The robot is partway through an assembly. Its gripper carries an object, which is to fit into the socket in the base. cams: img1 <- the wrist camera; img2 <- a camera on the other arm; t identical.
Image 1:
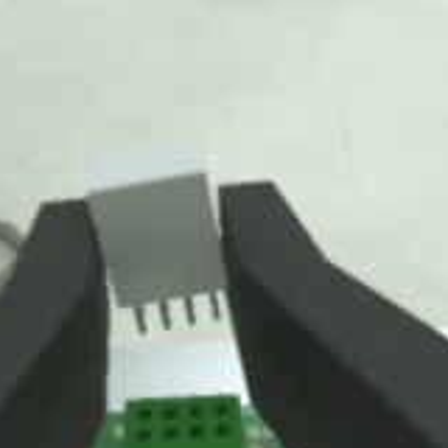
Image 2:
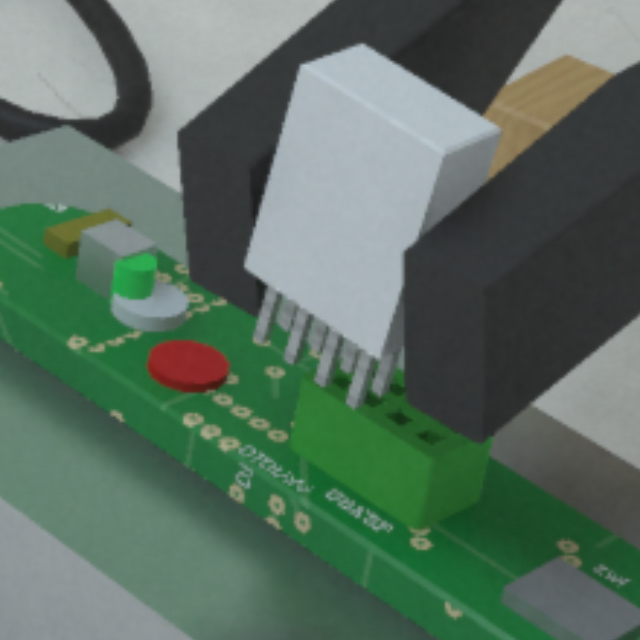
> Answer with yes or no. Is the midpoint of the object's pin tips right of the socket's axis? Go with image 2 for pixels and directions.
No

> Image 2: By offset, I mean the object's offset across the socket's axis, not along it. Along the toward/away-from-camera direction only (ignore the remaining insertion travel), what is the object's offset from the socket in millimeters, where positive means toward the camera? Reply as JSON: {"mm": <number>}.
{"mm": 10}

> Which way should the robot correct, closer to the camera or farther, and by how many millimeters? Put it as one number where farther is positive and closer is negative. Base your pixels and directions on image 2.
+10 mm

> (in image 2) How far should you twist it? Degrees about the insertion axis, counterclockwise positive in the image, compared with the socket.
-4

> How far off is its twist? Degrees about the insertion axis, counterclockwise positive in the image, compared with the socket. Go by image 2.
+4

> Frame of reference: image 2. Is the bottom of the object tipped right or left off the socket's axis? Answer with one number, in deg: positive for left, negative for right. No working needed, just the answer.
5

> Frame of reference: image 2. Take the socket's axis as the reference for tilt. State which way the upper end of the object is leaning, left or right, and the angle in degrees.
Right, 5 degrees

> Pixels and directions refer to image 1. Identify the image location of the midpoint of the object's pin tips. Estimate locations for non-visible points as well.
(179, 315)

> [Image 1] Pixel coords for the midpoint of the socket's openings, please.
(182, 421)

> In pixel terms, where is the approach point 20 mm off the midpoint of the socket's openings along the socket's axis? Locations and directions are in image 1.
(172, 311)

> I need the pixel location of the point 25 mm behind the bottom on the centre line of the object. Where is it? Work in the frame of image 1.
(147, 174)

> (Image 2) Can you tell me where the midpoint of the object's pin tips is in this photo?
(320, 365)

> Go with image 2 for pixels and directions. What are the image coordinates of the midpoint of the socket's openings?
(398, 402)

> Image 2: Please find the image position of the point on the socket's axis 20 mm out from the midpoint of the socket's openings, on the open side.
(439, 205)

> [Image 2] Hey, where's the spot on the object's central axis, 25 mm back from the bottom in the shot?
(396, 114)

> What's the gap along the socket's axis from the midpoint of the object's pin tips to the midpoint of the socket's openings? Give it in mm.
8 mm

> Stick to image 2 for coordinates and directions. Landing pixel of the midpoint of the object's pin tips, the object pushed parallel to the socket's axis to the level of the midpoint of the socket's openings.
(305, 442)

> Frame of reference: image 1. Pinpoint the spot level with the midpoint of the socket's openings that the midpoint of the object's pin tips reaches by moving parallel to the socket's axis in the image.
(182, 355)
